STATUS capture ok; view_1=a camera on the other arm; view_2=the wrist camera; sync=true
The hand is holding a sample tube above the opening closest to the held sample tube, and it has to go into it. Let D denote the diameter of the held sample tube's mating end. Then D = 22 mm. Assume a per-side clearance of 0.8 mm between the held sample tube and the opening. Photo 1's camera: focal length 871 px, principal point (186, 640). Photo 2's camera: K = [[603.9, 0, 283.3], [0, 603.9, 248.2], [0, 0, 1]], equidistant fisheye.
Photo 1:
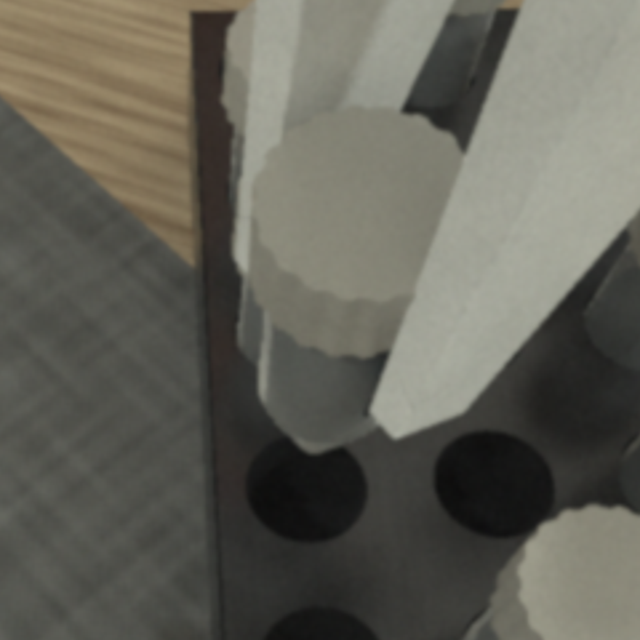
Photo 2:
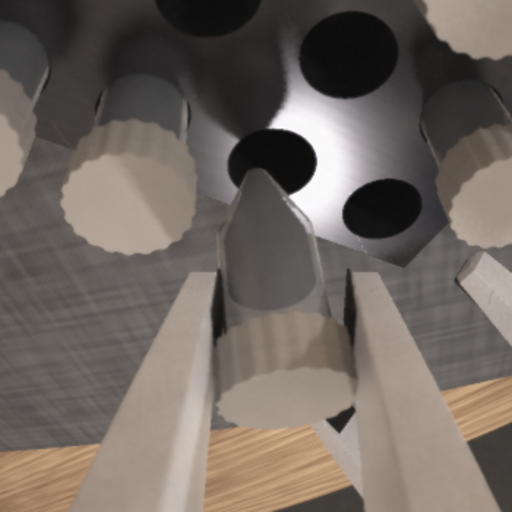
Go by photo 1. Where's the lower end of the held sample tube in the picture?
(313, 439)
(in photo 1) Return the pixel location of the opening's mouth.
(306, 487)
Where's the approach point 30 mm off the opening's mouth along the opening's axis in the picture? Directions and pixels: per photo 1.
(334, 394)
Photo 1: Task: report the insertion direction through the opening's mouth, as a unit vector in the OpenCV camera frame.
[-0.02, 0.33, 0.95]
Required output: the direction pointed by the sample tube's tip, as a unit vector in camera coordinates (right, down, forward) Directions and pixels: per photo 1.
[0.04, 0.25, 0.97]
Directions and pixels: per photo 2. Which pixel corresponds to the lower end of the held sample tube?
(256, 176)
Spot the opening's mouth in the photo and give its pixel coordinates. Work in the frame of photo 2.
(272, 165)
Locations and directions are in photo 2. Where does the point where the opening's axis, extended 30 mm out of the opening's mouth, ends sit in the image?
(281, 248)
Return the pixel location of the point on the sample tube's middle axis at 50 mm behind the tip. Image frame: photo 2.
(282, 355)
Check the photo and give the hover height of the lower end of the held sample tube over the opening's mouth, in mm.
8.0 mm
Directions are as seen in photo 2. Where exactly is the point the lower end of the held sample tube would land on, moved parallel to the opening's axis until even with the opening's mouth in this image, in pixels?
(255, 156)
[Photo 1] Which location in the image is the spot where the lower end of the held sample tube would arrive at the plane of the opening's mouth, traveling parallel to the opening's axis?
(307, 462)
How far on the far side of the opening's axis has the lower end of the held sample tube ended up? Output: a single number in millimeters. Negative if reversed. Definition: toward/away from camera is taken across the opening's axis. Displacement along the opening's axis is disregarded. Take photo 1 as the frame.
5.4
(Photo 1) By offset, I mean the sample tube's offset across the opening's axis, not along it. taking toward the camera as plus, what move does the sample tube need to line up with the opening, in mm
+5.4 mm
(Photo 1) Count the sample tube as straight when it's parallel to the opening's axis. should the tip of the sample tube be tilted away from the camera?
no
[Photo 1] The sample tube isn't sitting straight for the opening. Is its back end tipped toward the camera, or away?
Toward
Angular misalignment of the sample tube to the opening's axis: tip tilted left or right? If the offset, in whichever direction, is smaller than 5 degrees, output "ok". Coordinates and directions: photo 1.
ok
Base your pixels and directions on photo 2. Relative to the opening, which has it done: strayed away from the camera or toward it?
toward
